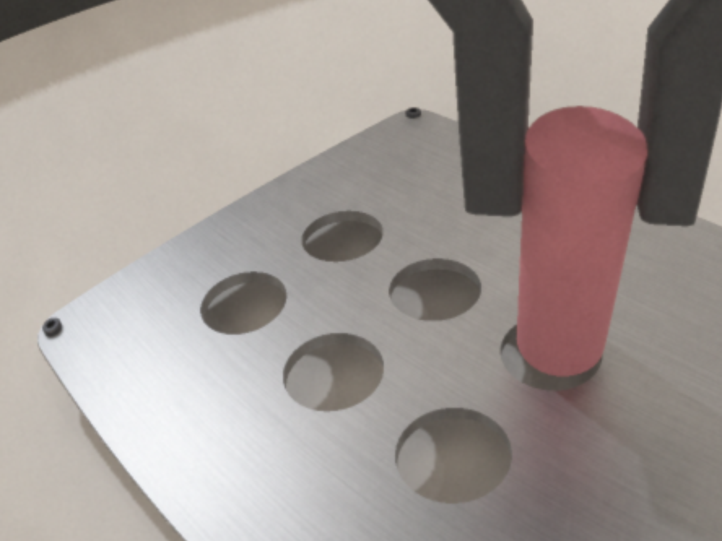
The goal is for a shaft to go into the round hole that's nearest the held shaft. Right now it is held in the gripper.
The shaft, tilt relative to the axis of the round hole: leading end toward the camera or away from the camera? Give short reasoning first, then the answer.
If it were straight, the shaft would be seen about 44° from end-on
It's seen about 34° from end-on
Its top leans 44 - 34 = 10° toward the camera, so its leading end points away from the camera
=> Away
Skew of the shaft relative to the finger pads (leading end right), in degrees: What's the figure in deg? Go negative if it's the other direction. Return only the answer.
-1
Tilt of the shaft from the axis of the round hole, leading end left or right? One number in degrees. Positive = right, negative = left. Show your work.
Leading end at [561, 338]
30 mm back along its center line: [575, 229]
If it were straight, that would be at [572, 208]
The difference has a component of 4.1 px right
At about 6.32 px/mm, that's 4.1 / 6.32 = 0.6 mm
Its top leans asin(0.6 / 30) = 1° that way, so its leading end points left
=> -1
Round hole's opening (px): [551, 351]
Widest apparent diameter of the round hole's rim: 102 px
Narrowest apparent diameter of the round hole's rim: 74 px
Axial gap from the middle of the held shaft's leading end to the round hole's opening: 3.6 mm
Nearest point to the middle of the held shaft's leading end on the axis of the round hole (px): [552, 338]
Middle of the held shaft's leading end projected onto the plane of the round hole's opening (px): [560, 350]
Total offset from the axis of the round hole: 1.7 mm
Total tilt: 10°
